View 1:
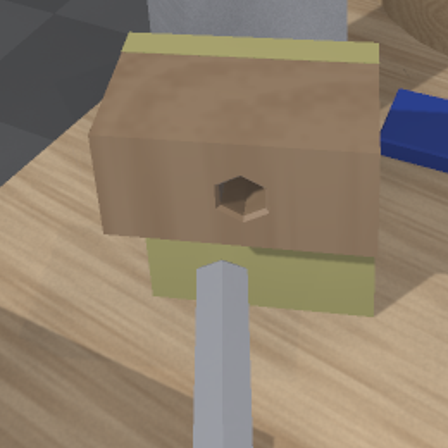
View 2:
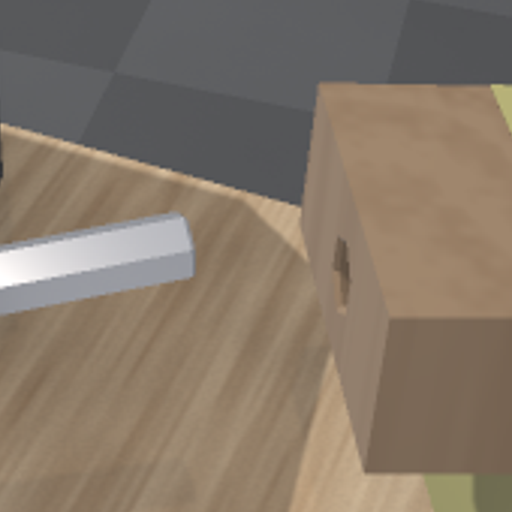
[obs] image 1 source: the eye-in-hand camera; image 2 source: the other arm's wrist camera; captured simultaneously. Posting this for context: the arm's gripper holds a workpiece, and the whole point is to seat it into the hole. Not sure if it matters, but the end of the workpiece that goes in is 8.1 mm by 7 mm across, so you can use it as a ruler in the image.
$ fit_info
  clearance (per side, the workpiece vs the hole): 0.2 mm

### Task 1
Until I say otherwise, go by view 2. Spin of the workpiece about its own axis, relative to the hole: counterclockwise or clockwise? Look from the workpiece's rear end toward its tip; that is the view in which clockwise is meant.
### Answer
clockwise
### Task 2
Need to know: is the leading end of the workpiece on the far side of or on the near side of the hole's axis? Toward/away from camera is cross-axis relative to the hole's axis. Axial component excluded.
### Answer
near side
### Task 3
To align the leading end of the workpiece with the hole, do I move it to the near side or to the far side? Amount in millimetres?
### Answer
2.4 mm to the far side
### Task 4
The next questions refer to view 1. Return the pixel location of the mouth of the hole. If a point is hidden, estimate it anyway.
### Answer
(241, 199)
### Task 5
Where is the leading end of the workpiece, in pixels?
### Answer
(222, 274)
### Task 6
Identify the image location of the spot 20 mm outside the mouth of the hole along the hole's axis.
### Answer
(223, 306)
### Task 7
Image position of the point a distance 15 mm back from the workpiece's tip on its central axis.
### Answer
(222, 385)
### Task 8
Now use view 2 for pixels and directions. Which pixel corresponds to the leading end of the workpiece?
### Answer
(188, 243)
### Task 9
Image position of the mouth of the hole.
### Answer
(341, 275)
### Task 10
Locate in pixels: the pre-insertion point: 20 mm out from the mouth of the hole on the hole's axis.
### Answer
(171, 274)
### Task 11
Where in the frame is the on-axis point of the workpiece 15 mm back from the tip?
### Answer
(61, 268)
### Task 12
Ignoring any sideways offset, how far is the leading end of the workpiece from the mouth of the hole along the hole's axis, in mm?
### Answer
18.3 mm
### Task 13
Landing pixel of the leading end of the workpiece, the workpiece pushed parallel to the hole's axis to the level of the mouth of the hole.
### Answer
(345, 244)
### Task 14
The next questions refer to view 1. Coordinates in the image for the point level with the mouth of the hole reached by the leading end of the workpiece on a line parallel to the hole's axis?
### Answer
(239, 178)
